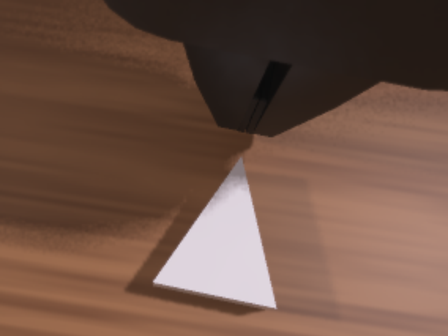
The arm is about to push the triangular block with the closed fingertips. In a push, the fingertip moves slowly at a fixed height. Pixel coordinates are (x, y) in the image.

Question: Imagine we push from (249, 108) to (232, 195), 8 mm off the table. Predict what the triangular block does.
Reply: It slides along with almost no turn.
